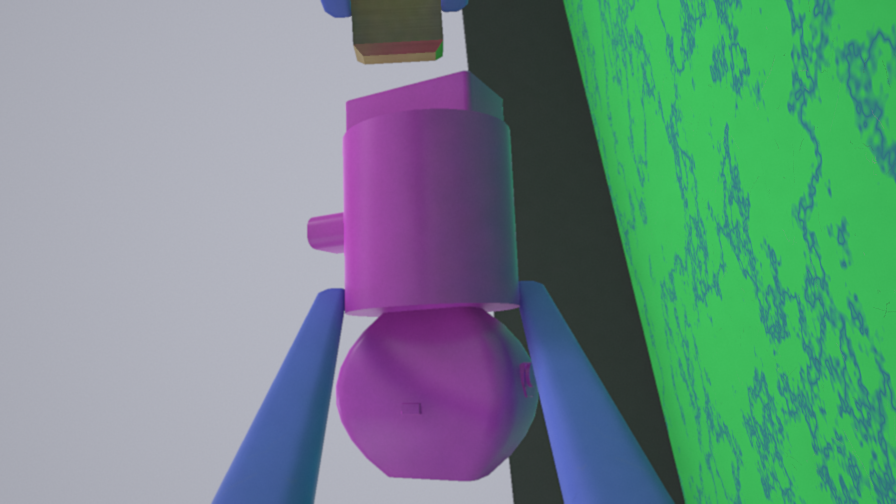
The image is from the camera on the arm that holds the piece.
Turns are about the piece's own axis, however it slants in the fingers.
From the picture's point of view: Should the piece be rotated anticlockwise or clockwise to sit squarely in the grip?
Clockwise

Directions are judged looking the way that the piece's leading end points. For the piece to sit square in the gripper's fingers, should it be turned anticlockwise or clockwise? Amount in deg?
29 degrees clockwise

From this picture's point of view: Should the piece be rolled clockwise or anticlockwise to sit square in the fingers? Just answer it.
Clockwise

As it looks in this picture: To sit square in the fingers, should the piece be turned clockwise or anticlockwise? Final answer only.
Clockwise
